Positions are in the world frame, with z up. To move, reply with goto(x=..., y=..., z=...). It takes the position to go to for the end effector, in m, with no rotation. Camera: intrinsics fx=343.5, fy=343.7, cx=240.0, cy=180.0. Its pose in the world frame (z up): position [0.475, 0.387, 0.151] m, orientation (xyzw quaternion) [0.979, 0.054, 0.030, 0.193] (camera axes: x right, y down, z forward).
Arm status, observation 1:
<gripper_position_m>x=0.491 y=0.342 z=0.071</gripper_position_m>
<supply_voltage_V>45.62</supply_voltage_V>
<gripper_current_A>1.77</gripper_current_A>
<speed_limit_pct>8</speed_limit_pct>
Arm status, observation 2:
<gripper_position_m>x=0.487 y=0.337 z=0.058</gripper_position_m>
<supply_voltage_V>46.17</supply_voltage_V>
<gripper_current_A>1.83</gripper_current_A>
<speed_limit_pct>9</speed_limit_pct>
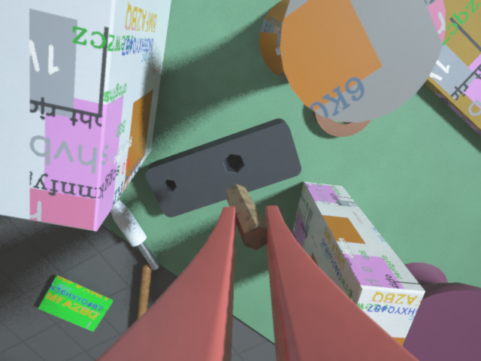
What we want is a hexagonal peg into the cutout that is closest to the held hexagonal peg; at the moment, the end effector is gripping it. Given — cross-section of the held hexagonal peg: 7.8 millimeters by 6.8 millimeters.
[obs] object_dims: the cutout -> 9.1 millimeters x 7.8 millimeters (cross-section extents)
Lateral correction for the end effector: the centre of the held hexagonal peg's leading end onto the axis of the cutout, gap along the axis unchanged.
goto(x=0.487, y=0.336, z=0.058)

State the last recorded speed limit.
9%

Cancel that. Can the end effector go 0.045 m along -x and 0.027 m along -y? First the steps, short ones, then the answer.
Now at x=0.487 y=0.337 z=0.058
Move by x=-0.045 y=-0.027 z=0.000
x: 0.487 - 0.045 = 0.442
y: 0.337 - 0.027 = 0.310
z: 0.058 + 0.000 = 0.058
=> goto(x=0.442, y=0.310, z=0.058)
